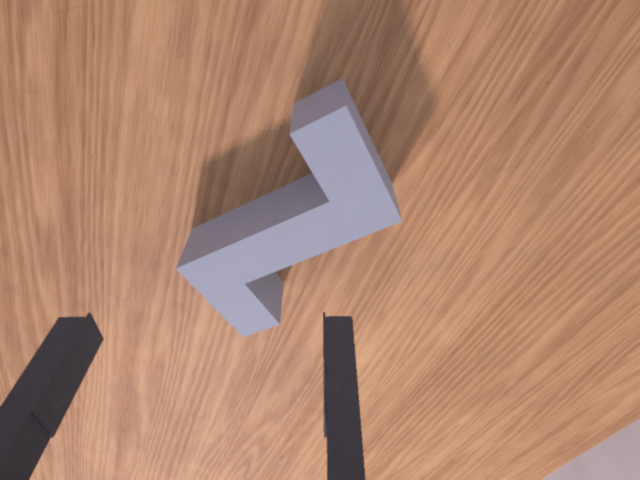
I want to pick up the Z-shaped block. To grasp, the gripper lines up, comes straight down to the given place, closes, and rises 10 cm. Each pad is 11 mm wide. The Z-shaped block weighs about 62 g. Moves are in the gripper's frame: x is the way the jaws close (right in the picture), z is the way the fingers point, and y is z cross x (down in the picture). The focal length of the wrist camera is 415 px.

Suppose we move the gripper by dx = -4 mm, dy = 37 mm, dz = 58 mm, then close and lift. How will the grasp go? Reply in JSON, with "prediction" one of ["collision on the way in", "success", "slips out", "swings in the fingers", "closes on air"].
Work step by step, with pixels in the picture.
Open fingertips: [172, 276] and [312, 276]
Their height above the table: 13 mm
Way in: clear.
The fingers overlap it by 13 mm from their tips.
Width at the pads: 26 mm
Once gripped, the pads press on it head-on.
Weight: about 62 g
Center of mass: [286, 225], 37 mm horizontally from the middle of where it's gripped
The pads can hold that.
Answer: {"prediction": "success"}

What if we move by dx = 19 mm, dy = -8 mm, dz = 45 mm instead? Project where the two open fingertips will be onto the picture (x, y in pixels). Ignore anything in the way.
[199, 206] and [376, 206]

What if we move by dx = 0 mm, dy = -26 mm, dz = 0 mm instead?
[60, 253] and [323, 252]
